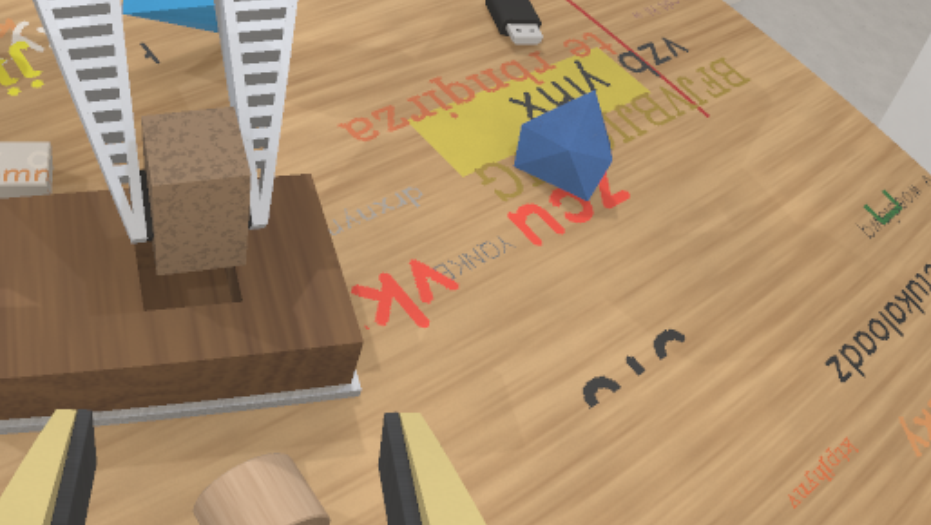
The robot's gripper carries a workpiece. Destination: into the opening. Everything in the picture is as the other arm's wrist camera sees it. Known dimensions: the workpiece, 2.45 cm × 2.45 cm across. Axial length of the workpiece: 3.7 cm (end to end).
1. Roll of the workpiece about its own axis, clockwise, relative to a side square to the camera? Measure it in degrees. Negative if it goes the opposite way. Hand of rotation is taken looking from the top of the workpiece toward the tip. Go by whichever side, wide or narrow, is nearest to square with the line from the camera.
-8
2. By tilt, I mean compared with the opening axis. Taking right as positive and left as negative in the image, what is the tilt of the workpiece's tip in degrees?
2°
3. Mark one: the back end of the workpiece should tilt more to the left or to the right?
right
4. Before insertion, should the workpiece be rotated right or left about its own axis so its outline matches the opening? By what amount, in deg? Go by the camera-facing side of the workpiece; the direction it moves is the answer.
0°
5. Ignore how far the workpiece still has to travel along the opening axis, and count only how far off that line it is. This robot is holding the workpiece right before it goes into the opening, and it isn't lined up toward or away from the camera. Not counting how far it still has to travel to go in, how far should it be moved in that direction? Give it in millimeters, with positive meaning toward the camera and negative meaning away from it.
+3 mm
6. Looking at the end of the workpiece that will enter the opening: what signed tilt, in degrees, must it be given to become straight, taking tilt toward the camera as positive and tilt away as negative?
3°
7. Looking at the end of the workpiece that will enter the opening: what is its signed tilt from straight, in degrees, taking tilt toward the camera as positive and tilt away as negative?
-3°
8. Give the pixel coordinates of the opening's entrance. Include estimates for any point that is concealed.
(186, 267)
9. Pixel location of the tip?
(195, 235)
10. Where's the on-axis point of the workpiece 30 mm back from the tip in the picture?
(194, 163)
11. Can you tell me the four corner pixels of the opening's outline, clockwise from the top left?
(133, 235), (226, 227), (242, 301), (143, 311)
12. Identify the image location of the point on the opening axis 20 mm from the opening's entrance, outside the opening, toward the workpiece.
(188, 221)
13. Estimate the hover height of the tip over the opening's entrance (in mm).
10 mm
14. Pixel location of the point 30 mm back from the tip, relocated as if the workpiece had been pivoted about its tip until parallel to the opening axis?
(199, 159)
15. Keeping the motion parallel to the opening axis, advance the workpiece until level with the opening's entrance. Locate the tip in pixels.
(193, 259)
